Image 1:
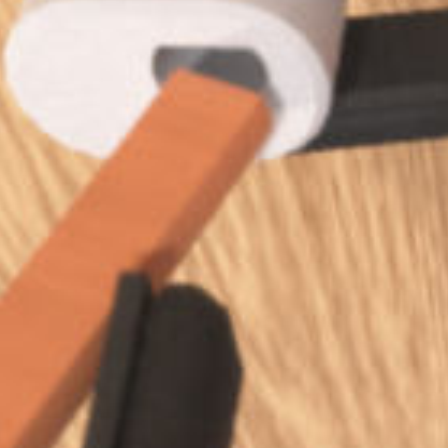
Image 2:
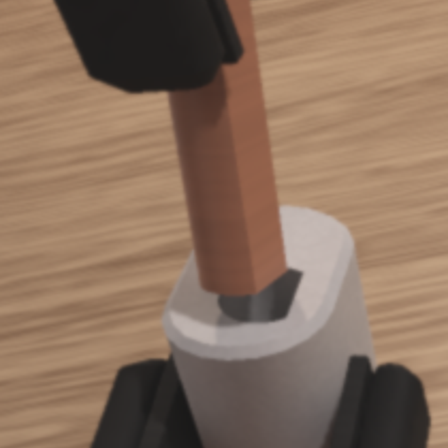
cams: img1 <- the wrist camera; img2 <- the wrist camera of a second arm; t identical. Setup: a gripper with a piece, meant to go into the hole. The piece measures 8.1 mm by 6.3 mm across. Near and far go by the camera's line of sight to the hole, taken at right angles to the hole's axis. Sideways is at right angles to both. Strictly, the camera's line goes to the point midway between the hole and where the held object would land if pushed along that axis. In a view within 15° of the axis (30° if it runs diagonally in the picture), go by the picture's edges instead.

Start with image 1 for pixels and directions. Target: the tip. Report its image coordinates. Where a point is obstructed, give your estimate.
(221, 105)
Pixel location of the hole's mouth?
(210, 74)
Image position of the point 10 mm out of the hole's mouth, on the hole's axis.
(188, 163)
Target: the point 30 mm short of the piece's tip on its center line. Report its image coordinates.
(7, 398)
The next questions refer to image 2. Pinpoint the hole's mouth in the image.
(267, 294)
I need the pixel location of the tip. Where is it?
(247, 280)
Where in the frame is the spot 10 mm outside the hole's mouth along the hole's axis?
(243, 203)
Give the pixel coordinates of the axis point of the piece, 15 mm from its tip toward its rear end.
(222, 114)
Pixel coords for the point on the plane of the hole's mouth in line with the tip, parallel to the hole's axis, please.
(253, 300)
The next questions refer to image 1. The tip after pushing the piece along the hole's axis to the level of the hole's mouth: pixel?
(226, 85)
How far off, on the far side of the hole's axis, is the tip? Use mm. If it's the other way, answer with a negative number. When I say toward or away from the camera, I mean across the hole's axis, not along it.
+0.6
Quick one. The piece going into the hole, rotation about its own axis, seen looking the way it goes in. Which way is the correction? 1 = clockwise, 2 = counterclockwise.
2
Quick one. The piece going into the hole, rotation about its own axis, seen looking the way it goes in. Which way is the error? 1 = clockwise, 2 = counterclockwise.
1
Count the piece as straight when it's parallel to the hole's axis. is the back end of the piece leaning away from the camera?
yes
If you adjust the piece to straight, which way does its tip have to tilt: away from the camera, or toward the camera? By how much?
Away from the camera, 7 degrees
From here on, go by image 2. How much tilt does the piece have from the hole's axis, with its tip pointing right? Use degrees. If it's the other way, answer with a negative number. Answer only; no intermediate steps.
-6
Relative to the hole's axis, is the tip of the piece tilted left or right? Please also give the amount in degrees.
Left, 6°
